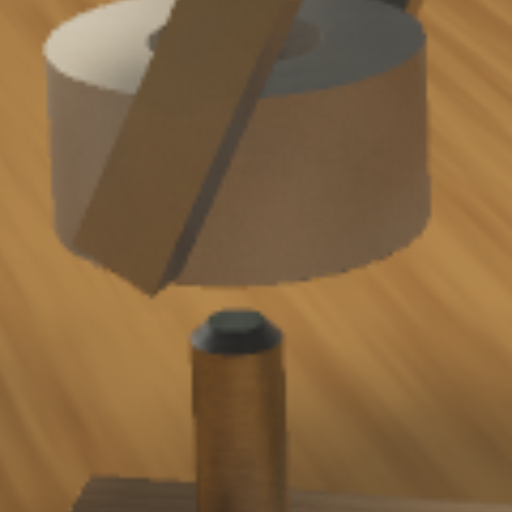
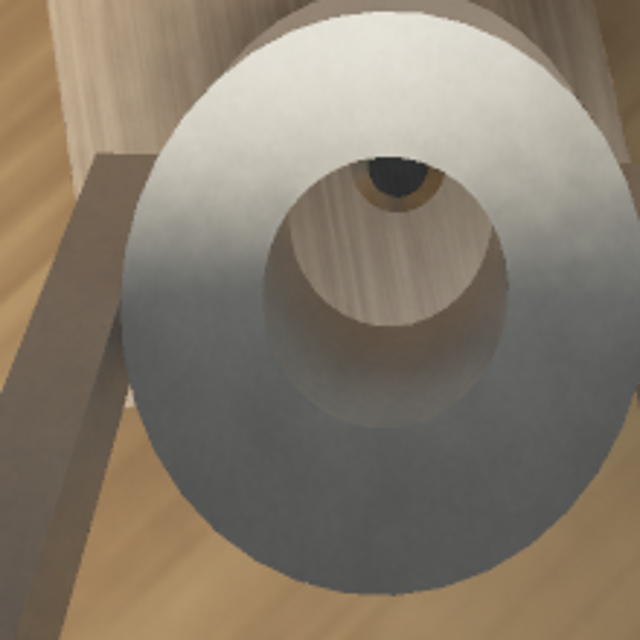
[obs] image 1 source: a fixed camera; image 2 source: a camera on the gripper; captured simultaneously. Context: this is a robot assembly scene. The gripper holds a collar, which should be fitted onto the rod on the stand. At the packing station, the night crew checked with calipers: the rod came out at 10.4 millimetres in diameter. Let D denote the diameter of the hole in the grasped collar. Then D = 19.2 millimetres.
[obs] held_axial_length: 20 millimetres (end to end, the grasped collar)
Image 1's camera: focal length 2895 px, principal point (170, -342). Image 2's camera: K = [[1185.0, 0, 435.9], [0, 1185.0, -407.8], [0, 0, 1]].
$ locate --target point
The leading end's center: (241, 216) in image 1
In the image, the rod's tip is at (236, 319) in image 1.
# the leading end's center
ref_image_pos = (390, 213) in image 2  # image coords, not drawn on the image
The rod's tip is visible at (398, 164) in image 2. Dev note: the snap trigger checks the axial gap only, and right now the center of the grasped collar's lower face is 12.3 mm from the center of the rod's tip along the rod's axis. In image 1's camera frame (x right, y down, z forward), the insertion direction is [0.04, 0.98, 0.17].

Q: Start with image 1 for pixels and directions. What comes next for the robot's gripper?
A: It's lined up and straight, so slide it straight on.
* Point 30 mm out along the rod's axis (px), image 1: (226, 58)
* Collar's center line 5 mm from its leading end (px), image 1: (240, 172)
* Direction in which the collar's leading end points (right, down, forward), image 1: [0.04, 0.99, 0.17]
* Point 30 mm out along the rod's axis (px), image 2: (392, 260)
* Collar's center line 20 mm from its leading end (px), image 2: (385, 288)
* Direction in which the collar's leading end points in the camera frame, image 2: [-0.02, 0.22, 0.98]
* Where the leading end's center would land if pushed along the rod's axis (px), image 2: (393, 178)
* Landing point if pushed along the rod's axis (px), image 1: (245, 323)
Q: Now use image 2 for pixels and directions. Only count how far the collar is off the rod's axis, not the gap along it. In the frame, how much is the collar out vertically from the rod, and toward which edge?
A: 1.4 mm, toward the bottom edge
